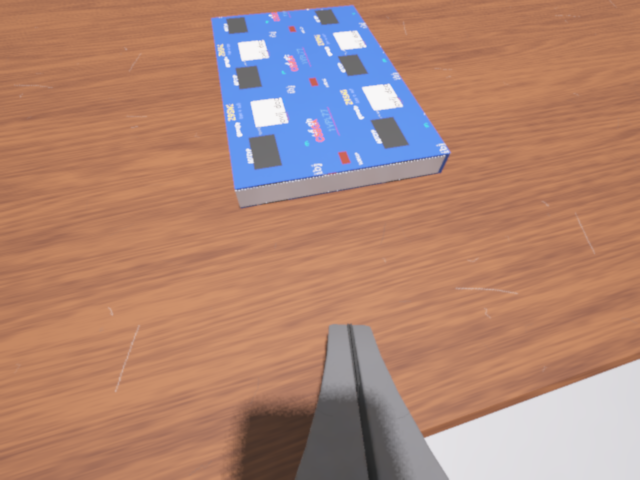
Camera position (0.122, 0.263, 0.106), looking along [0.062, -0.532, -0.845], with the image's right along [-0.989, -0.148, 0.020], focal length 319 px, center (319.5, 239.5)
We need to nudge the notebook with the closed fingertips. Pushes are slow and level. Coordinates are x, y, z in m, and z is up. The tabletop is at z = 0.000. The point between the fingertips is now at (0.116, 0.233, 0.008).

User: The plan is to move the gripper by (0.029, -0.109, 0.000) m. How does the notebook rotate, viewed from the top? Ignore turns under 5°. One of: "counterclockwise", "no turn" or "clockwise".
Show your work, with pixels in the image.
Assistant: The push goes from (348, 330) to (312, 105).
In the image, it goes mostly up.
The center of mass is at (309, 84).
The push's line passes through the center of mass.
Pushing up, through the center of mass, slides it with almost no turn.
Answer: no turn

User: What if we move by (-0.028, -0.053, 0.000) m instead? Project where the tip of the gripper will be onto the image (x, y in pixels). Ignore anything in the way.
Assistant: (432, 208)

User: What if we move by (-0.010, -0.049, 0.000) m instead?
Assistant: (387, 211)
